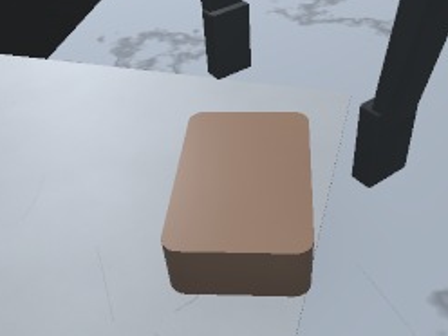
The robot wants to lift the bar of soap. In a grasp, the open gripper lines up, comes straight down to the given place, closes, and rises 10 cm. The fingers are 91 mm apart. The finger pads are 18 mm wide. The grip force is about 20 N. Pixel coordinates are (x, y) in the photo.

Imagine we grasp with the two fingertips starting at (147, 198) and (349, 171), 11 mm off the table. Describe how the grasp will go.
It's held firmly, and lifts cleanly.
